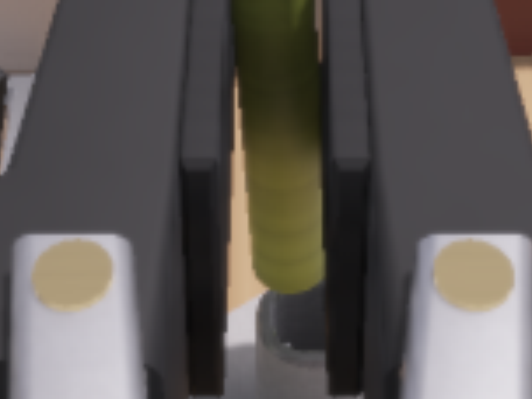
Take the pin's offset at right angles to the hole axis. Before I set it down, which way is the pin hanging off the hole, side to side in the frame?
Left
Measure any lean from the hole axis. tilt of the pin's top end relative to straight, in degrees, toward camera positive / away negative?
+2°
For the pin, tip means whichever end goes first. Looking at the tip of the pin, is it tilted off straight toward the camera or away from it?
Away
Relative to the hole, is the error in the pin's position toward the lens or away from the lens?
Away from the lens
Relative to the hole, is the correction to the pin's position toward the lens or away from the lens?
Toward the lens
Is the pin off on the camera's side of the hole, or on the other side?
the other side
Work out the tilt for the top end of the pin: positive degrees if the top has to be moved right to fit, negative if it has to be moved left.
+3°
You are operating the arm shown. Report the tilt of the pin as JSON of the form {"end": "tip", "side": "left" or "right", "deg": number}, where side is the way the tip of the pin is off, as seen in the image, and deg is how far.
{"end": "tip", "side": "right", "deg": 3}
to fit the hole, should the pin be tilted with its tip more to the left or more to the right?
left
